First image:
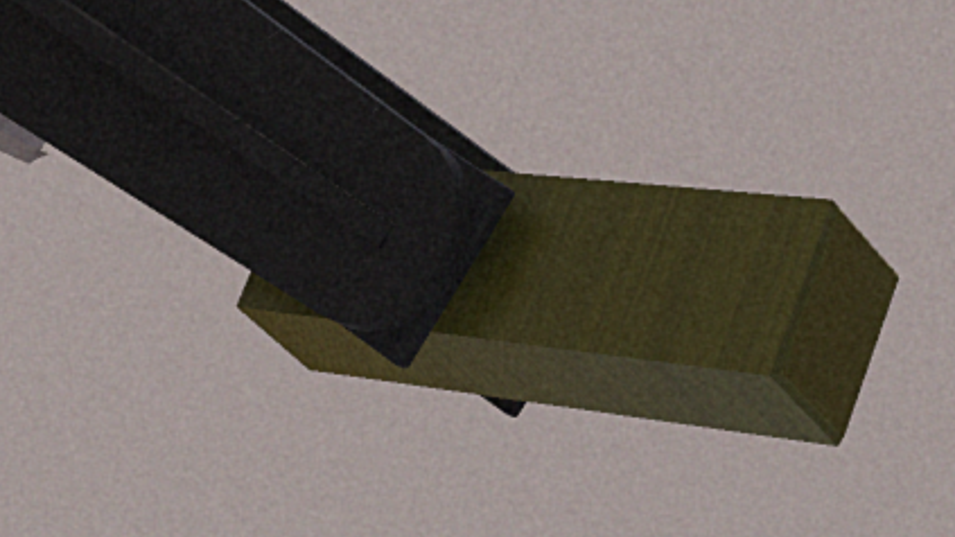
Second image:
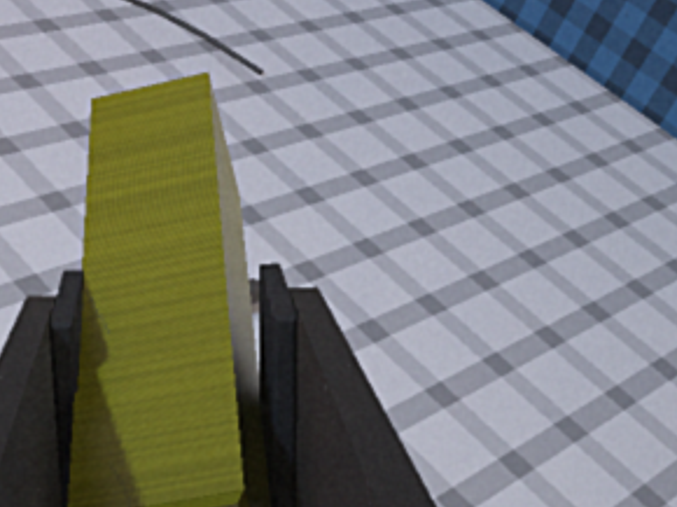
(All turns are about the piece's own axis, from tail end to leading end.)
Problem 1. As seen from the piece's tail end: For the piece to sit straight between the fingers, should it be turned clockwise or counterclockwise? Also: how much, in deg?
clockwise, 12 deg

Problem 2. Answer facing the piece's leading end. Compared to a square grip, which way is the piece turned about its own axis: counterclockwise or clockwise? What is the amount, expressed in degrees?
clockwise, 12 deg
